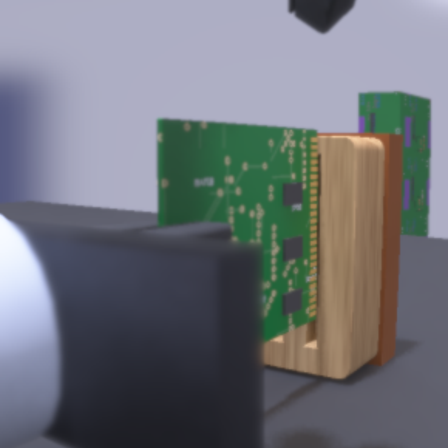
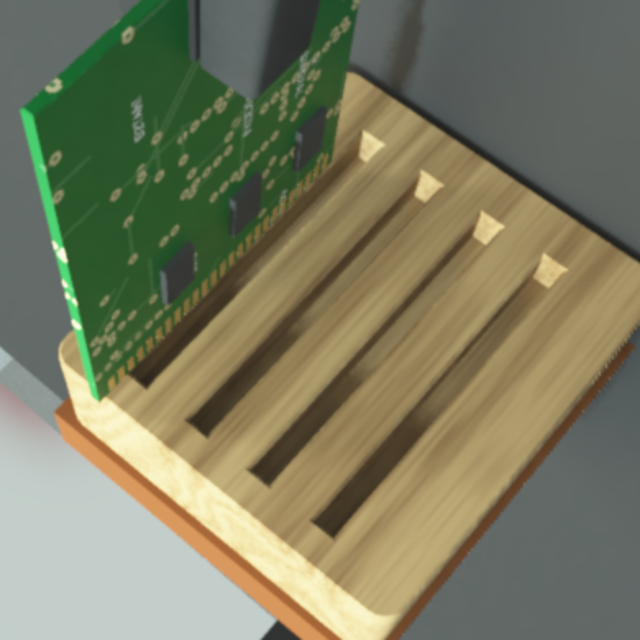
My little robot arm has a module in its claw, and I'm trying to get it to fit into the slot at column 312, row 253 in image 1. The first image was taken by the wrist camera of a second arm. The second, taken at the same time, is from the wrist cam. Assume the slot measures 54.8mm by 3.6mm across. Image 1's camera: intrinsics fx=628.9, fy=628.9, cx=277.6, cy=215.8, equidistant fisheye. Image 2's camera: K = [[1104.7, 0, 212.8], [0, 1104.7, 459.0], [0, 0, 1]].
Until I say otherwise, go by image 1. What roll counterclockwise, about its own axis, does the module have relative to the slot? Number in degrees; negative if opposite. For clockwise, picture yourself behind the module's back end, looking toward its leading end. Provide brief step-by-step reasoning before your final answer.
Across its leading end, its midline runs from (313, 316) to (315, 132)
Matched to the slot, that would run from (312, 316) to (316, 132)
So it's rolled about 1° counterclockwise
So: 1

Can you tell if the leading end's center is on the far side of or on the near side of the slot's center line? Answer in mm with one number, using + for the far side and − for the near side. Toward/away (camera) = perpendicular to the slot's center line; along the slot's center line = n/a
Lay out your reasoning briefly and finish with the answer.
Image 1: leading end at (314, 225), slot at (312, 253)
Image 2: leading end at (216, 275), slot at (260, 253)
Let g be the gap along the axis, d the offset away from image 1's camera, and s the offset downward in image 1
s ≈ -7.2 mm
In image 1 it looks -2.7 mm out along the axis: 0.48 g + 0.88 d + 0.04 s = -2.7
In image 2 it looks -3.4 mm out along the axis: 0.52 g - 0.29 d + 0.8 s = -3.4
Solving: g = 2.3 mm, d = -4.0 mm
So: -4.0
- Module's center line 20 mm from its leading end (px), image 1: (277, 233)
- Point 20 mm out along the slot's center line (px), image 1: (276, 263)
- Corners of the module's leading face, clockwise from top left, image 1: (312, 132), (317, 132), (316, 316), (311, 316)
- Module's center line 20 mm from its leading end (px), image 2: (217, 197)
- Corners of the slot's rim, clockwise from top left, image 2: (363, 133), (380, 145), (147, 386), (128, 371)
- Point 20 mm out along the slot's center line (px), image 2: (265, 174)
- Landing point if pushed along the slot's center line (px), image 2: (216, 283)
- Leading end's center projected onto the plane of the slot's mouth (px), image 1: (318, 224)

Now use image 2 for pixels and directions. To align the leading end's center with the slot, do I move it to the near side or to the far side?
Far side

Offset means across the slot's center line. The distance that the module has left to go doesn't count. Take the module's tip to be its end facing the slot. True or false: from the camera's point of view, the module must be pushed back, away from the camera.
True
